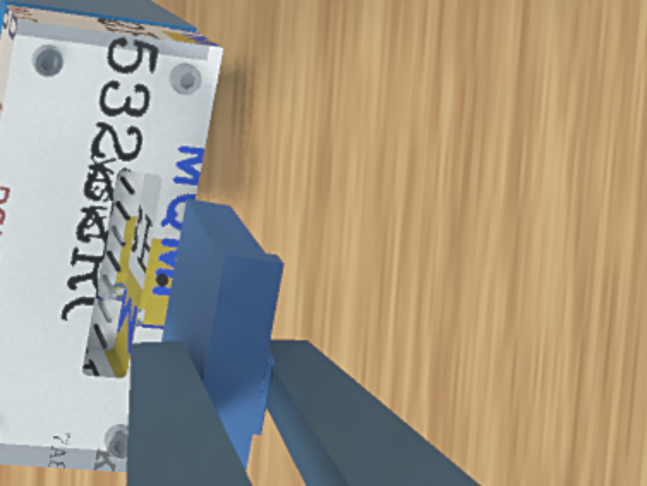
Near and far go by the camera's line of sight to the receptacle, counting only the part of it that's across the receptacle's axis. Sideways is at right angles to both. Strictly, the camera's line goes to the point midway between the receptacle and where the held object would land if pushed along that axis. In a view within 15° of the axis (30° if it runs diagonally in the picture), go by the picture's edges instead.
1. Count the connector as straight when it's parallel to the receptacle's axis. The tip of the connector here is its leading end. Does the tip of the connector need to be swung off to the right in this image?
No.
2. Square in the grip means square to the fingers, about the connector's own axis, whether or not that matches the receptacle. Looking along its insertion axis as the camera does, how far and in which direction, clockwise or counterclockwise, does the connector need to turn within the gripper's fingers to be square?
It needs to turn 11° counterclockwise in the fingers.
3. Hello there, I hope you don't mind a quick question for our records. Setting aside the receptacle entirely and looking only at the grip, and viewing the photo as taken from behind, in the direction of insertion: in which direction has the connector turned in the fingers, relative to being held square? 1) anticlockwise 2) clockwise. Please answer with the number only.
2
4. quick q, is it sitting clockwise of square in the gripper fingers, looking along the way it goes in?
yes
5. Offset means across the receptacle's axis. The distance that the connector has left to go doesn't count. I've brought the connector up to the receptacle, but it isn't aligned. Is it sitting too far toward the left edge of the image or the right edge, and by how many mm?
The right edge, 5.8 mm
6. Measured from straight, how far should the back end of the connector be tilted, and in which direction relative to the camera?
5°, away from the camera
